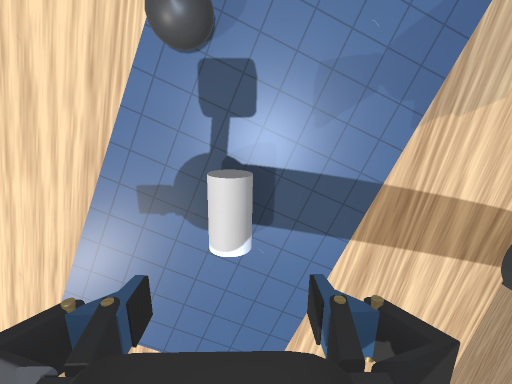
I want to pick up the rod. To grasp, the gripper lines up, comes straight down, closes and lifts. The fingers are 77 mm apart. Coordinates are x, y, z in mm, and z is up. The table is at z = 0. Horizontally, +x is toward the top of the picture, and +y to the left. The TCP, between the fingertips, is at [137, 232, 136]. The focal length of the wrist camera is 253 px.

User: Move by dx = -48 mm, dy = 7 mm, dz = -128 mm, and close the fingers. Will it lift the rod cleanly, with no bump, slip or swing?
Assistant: No.

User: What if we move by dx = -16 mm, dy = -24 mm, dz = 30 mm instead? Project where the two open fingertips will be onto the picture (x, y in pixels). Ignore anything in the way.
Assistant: [187, 380] and [383, 377]

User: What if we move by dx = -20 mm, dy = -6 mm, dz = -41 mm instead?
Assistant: [186, 280] and [301, 279]
